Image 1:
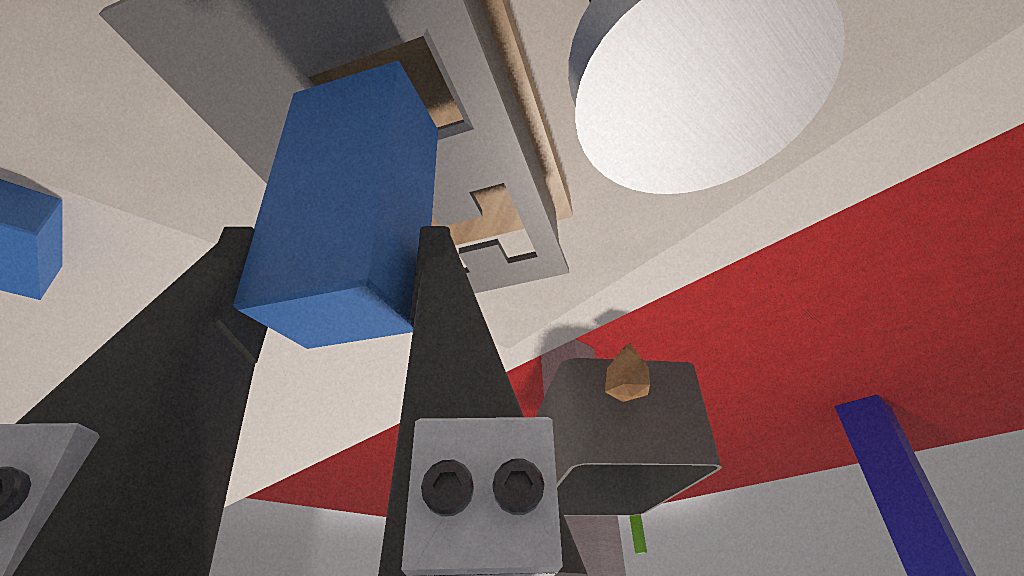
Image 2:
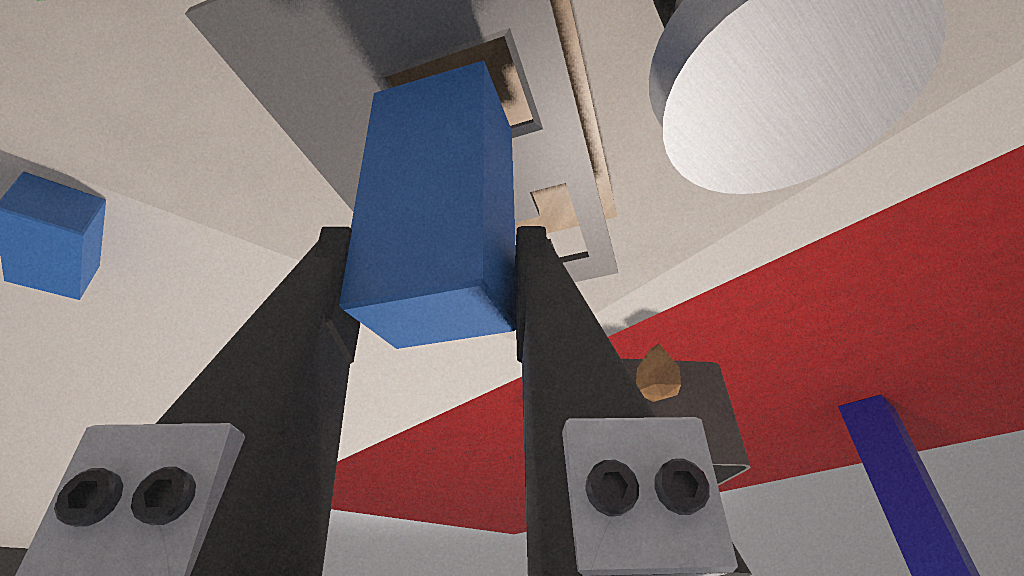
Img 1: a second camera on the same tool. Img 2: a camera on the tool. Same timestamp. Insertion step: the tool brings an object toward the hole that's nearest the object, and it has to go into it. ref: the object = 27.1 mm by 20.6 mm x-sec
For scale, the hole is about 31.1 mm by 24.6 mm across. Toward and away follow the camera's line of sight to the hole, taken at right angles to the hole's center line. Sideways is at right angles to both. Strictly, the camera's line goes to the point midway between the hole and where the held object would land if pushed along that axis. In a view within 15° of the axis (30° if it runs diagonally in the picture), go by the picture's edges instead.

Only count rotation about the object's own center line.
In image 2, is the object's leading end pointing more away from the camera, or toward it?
away
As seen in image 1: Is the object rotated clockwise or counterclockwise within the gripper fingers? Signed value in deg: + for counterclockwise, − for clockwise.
+19
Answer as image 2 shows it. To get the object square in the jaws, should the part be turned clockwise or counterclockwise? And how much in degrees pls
19° clockwise
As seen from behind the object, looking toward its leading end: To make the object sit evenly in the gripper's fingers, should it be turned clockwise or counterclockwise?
clockwise
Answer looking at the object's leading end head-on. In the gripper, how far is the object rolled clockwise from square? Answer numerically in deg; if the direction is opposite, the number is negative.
+19
